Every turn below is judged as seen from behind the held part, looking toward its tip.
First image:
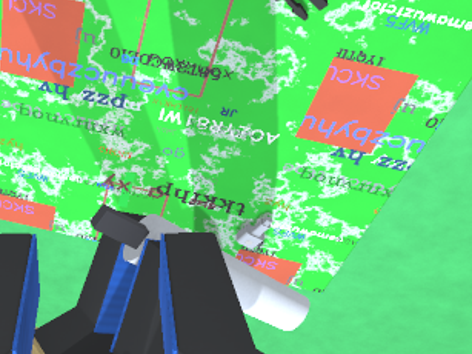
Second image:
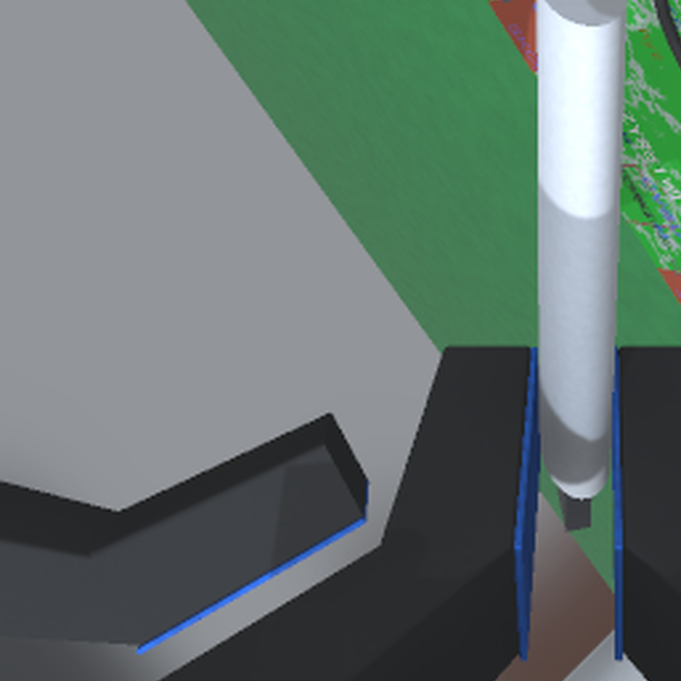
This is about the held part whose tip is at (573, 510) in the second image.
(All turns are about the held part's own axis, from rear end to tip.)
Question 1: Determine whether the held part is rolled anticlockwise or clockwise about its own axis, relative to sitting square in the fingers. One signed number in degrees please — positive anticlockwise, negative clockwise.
+12
